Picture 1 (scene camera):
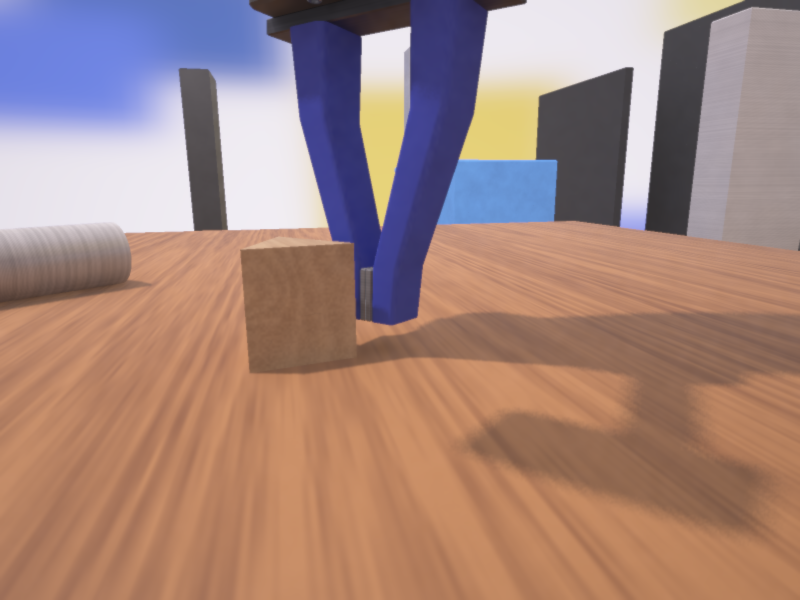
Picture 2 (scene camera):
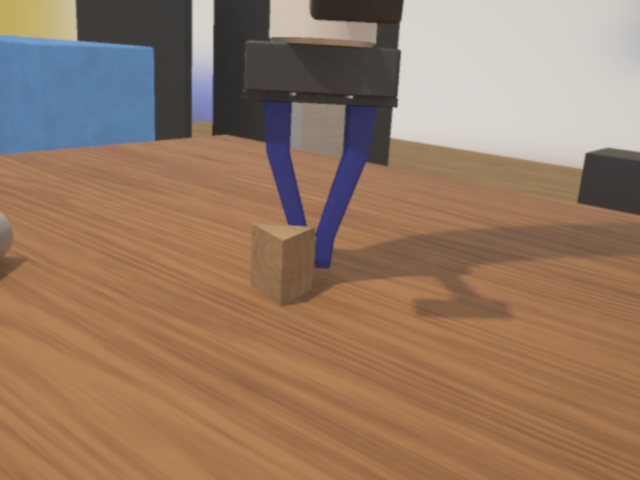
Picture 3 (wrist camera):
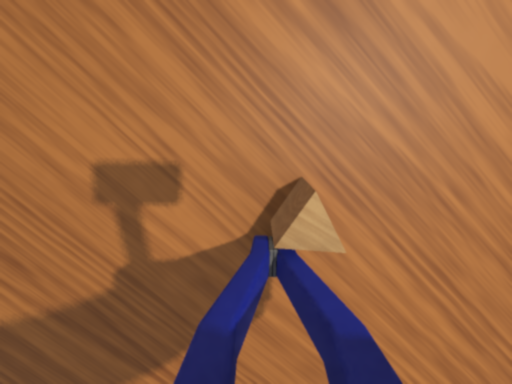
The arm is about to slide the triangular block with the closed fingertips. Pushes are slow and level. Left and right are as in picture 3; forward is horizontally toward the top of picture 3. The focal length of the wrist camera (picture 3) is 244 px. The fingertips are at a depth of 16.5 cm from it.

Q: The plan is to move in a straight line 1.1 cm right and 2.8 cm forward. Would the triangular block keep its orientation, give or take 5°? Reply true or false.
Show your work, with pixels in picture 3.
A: The push goes from [271, 248] to [289, 208].
In picture 3, it goes mostly up.
The center of mass is at [304, 217]. Projected to the push's height, it's at [302, 213].
The push's line passes left of the center of mass.
Pushing up, left of the center of mass, turns it clockwise.
Answer: false
